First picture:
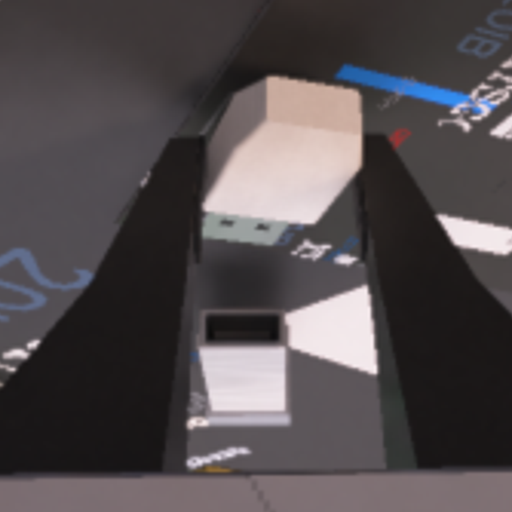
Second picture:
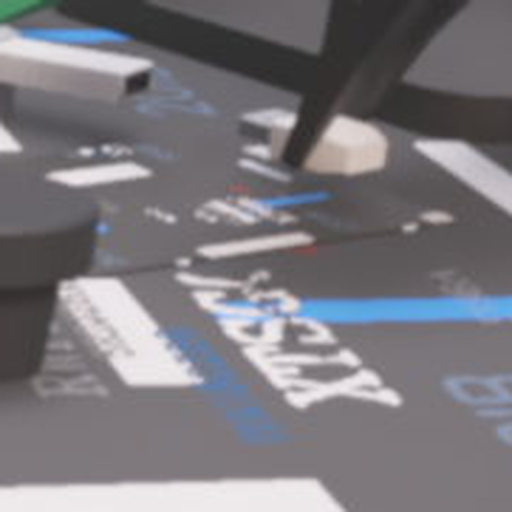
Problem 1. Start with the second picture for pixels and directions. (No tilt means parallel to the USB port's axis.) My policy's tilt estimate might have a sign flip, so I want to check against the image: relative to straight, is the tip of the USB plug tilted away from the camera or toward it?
The tip is tilted away from the camera.

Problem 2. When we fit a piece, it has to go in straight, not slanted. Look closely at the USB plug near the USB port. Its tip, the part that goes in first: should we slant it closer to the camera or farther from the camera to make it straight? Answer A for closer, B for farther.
A

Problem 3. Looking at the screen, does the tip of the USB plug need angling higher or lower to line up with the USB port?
Lower

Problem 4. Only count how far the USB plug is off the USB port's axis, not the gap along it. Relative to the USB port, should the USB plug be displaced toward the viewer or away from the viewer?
Toward the viewer

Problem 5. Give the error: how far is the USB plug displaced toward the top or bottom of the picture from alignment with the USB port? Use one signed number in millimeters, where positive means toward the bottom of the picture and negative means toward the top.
+3.7 mm

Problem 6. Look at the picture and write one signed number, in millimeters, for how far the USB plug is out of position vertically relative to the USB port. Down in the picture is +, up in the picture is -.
+3.7 mm
